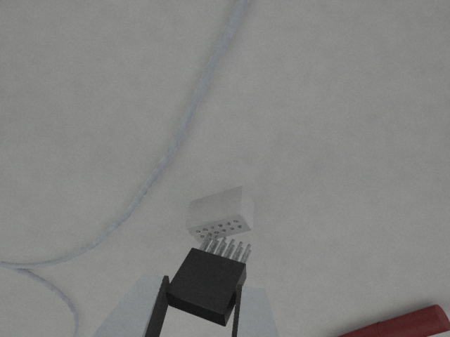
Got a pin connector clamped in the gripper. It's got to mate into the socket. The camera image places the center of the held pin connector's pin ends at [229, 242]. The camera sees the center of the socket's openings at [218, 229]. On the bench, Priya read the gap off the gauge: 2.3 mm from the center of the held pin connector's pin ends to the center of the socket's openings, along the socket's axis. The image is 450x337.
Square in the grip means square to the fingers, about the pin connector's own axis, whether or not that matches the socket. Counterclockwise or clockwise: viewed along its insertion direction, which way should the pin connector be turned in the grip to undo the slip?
It should be turned clockwise in the grip.

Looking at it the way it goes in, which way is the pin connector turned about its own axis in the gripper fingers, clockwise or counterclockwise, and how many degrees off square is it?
4° counterclockwise

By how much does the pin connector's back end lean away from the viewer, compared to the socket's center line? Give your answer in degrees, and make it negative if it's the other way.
-2

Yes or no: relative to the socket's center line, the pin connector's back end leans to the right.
No

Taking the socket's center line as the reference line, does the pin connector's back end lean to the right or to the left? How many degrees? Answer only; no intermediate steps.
18° left

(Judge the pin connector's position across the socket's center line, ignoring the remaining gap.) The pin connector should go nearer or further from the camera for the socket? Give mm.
Nearer, 2.3 mm.

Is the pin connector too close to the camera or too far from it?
Too far

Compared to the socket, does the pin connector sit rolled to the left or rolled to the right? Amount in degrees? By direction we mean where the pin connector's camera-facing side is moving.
23° right

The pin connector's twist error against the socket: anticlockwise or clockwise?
The twist error is clockwise.

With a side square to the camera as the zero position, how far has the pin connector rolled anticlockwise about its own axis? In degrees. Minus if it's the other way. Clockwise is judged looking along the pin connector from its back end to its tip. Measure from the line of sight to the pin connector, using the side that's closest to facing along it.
20

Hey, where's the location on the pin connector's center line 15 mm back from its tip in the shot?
[208, 283]

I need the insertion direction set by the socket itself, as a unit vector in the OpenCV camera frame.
[0.08, -0.66, 0.74]

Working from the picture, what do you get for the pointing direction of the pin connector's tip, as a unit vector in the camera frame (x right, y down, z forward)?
[0.39, -0.58, 0.72]

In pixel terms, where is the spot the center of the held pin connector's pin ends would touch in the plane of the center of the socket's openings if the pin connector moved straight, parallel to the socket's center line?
[230, 235]

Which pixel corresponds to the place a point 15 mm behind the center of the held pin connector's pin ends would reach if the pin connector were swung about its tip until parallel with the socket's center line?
[225, 288]
